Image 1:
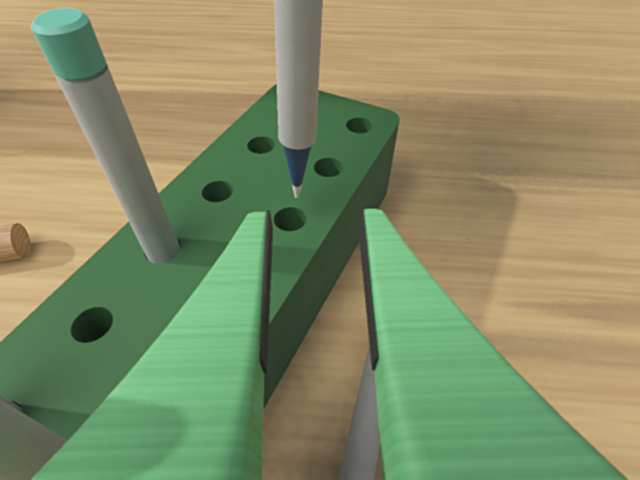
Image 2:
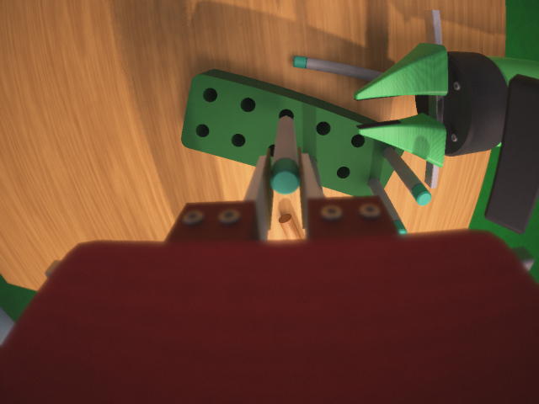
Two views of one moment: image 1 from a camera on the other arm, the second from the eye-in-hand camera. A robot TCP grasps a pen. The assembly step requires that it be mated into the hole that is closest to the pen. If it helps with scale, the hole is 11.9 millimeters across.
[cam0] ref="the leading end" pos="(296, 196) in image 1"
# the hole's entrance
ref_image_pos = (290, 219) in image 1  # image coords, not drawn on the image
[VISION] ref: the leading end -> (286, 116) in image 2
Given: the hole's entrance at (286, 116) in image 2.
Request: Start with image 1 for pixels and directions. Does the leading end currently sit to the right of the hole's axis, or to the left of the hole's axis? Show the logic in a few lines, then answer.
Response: Leading end at (296, 196), hole at (290, 219)
Gap along the axis ≈ 11.3 mm
Pushed straight in, it lands at (298, 219)
Its miss has a component of 8.0 px to the right
Scale that way ≈ 2.8 px/mm
Offset = 8.0 / 2.8 = 2.9 mm
So: right

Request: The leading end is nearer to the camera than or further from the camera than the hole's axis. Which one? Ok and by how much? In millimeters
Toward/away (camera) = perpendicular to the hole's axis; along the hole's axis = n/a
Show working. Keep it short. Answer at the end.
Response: Image 1: leading end at (296, 196), hole at (290, 219)
Image 2: leading end at (286, 116), hole at (286, 116)
Let g be the gap along the axis, d the offset away from image 1's camera, and s the offset to the right in image 1
s ≈ 2.8 mm
In image 1 it looks 7.2 mm out along the axis: 0.68 g + 0.74 d - 0.01 s = 7.2
In image 2 it looks -0.2 mm across the axis (right is positive): -0.97 d - 0.24 s = -0.2
Solving: g = 11.2 mm, d = -0.5 mm
So: nearer, 0.5 mm

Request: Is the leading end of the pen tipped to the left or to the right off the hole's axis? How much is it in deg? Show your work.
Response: Leading end at (296, 196)
50 mm back along its center line: (298, 52)
If it were straight, that would be at (289, 51)
The difference has a component of 8.6 px to the right
At about 4.08 px/mm, that's 8.6 / 4.08 = 2.1 mm
Its back end leans asin(2.1 / 50) = 2° that way, so its leading end points to the left
So: left, 2 degrees

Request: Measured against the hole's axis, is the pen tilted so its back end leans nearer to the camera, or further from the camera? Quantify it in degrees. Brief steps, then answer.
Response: Leading end at (296, 196)
50 mm back along its center line: (298, 52)
If it were straight, that would be at (289, 51)
The difference has a component of 1.2 px nearer to the camera
At about 1.99 px/mm, that's 1.2 / 1.99 = 0.6 mm
Its back end leans asin(0.6 / 50) = 1° that way, so its leading end points further from the camera
So: nearer, 1 degree
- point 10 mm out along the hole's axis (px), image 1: (288, 199)
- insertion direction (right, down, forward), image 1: [-0.01, 0.64, 0.77]
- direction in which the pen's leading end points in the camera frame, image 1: [-0.05, 0.63, 0.77]
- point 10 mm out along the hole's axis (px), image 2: (286, 119)
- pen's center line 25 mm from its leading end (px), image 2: (286, 124)
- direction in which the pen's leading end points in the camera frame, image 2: [0.04, -0.51, 0.86]
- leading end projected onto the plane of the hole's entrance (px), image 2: (286, 112)

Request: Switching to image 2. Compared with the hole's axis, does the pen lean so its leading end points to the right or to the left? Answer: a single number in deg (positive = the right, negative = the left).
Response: 0
